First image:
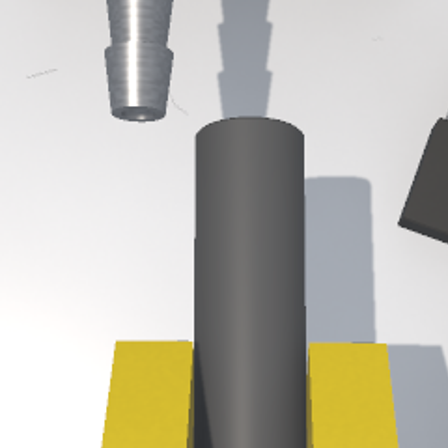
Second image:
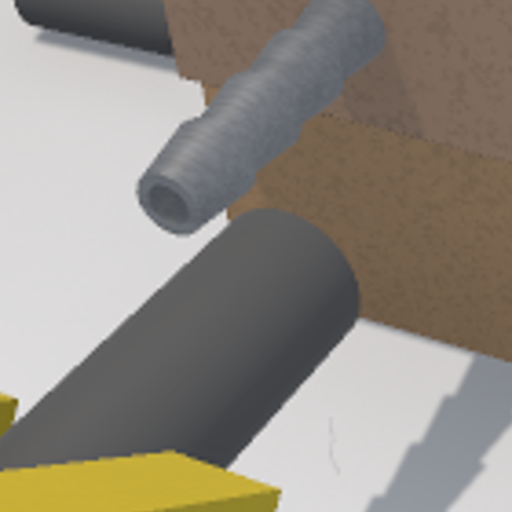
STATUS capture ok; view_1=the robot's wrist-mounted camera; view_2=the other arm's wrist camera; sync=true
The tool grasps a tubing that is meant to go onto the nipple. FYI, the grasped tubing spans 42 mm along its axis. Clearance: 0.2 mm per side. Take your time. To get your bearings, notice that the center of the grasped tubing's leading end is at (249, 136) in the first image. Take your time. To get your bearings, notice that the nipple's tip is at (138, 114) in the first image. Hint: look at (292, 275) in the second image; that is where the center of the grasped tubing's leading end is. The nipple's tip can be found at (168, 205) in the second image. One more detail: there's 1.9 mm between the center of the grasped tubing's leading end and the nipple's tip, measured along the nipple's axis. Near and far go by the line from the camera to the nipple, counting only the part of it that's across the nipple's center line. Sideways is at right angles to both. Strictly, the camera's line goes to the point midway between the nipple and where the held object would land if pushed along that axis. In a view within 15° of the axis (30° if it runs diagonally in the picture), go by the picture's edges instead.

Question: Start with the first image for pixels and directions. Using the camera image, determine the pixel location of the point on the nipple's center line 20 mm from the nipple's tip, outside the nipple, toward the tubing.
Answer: (136, 289)

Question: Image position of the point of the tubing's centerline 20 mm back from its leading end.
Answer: (249, 307)

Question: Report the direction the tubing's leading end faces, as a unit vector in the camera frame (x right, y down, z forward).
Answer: [0.00, -0.99, 0.13]

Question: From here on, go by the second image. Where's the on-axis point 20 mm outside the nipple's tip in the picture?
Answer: (12, 362)

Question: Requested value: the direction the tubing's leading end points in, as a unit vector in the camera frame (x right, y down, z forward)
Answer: [0.43, -0.53, 0.73]

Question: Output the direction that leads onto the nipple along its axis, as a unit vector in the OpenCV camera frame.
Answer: [0.43, -0.60, 0.67]

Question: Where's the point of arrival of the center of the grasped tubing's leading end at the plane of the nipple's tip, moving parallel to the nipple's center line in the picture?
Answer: (305, 260)

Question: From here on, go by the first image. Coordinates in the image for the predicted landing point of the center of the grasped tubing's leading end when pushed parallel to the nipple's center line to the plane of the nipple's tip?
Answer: (249, 119)

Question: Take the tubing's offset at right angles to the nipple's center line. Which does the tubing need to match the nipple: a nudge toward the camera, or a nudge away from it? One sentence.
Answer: It needs a nudge toward the camera.

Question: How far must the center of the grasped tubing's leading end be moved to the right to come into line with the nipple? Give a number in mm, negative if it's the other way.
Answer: -12.7

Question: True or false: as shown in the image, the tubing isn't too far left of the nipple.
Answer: True

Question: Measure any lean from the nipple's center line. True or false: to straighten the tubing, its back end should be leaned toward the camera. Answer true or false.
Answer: false
